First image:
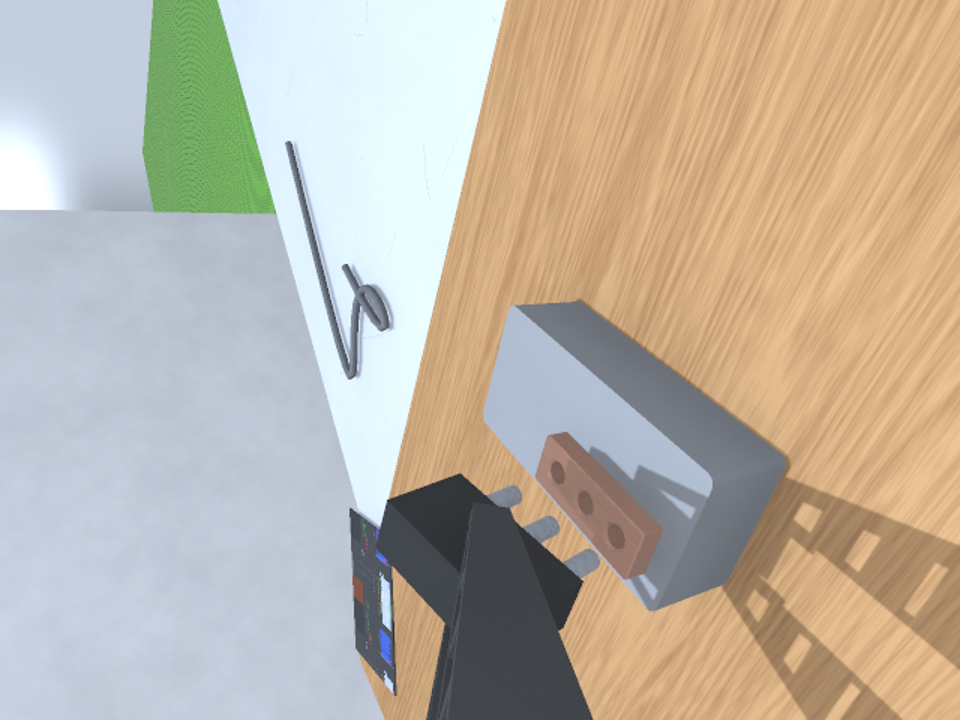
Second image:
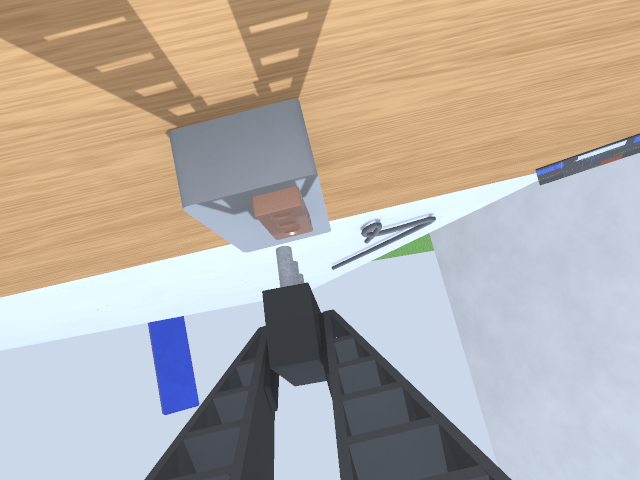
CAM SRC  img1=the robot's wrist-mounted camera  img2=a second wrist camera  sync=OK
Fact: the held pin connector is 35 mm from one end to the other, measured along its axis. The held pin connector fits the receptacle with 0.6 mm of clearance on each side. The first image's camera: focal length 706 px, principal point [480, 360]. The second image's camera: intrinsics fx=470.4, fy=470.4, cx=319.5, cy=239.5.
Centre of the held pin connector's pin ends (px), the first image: [551, 525]
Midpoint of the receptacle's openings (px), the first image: [583, 503]
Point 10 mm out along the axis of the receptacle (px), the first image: [550, 511]
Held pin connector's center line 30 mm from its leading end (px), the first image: [456, 572]
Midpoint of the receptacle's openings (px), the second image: [287, 224]
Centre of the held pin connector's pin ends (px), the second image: [290, 263]
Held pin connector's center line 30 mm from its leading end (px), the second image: [302, 356]
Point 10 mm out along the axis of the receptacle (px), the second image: [294, 253]
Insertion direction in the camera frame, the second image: [-0.23, -0.95, 0.20]
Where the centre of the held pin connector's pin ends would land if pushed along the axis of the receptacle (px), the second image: [281, 222]
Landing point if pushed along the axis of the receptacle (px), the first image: [597, 513]
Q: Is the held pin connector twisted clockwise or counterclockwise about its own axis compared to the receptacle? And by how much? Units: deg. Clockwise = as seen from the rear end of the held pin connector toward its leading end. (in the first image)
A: Clockwise, 0.2 degrees
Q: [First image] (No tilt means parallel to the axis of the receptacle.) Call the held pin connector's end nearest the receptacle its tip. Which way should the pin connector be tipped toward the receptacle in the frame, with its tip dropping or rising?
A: dropping
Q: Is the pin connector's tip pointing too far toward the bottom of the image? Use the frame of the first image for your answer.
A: No
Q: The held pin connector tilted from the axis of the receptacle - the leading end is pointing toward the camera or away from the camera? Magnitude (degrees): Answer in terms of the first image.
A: Away, 11.4 degrees
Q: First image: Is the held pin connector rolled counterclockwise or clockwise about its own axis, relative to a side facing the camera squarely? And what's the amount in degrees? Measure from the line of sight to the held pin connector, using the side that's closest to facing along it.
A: Counterclockwise, 32.1 degrees
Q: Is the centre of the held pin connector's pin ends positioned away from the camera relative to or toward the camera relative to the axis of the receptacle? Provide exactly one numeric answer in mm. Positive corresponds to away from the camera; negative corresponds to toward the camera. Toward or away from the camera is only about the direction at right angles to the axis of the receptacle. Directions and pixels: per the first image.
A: -4.5
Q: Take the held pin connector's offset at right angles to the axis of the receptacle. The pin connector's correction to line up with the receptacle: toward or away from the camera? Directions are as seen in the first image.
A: Away
